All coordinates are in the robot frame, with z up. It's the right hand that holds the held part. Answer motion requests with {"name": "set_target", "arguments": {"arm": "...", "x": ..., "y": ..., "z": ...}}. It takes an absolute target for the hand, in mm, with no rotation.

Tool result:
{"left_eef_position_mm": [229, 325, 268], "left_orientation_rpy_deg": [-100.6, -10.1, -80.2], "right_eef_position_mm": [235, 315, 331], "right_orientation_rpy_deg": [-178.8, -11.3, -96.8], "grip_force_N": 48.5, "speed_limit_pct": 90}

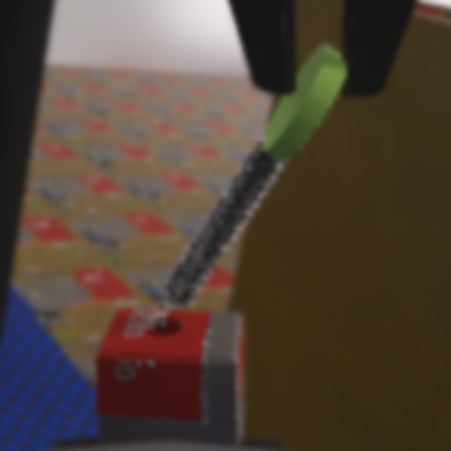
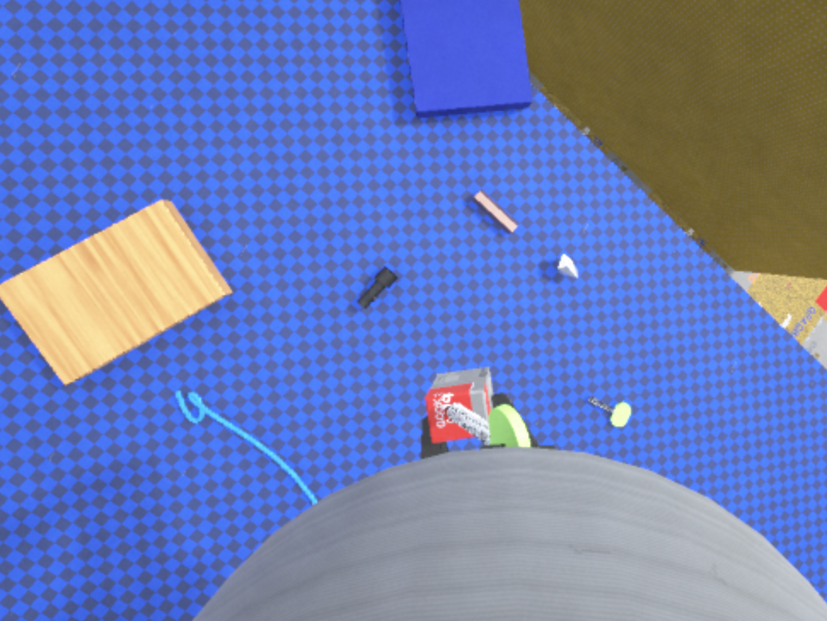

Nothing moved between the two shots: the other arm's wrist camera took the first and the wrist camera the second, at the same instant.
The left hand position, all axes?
[229, 325, 268]
